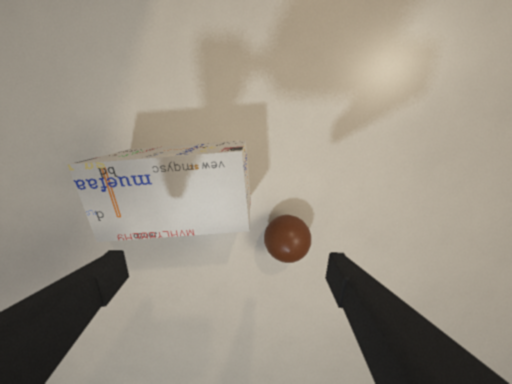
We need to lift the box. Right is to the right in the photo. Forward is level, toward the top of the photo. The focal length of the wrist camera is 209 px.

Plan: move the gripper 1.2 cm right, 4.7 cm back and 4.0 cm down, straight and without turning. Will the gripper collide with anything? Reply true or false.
false

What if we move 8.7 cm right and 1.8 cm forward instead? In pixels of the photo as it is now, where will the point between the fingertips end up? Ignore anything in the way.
[438, 226]
